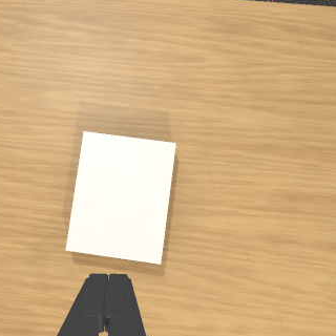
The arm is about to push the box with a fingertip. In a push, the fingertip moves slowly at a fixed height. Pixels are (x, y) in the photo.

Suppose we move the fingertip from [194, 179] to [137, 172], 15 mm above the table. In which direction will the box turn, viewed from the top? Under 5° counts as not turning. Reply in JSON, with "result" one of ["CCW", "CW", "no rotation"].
{"result": "CCW"}
